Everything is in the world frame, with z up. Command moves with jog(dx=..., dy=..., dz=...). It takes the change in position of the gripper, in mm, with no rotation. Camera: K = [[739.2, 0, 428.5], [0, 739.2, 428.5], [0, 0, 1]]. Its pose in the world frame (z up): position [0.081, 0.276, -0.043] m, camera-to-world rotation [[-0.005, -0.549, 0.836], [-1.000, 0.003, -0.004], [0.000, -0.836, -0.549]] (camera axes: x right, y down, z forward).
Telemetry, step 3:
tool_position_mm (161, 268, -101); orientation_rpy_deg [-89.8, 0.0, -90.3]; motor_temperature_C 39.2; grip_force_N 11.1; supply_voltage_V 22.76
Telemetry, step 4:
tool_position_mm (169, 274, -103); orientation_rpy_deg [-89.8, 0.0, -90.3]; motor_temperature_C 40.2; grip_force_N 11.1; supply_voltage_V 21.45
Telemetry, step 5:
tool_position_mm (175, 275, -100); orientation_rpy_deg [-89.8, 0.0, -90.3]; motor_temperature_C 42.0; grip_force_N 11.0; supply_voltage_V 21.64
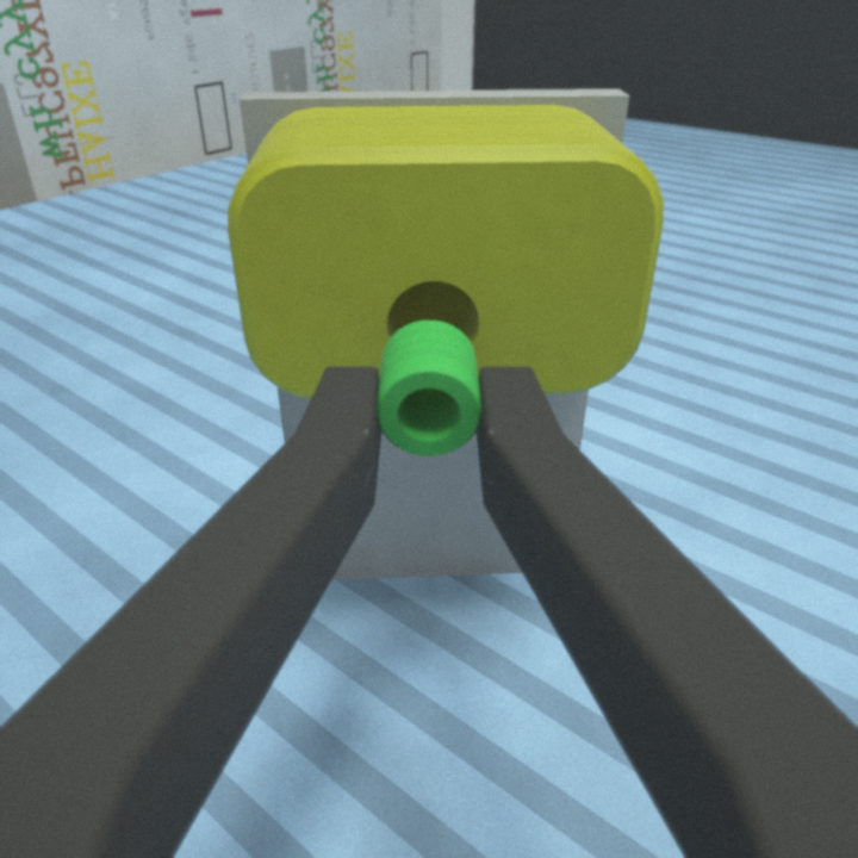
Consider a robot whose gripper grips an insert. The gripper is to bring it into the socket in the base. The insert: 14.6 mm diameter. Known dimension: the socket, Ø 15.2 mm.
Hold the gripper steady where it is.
jog(dx=0, dy=0, dz=0)
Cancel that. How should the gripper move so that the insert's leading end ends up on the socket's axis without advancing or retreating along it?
jog(dx=0, dy=-1, dz=2)
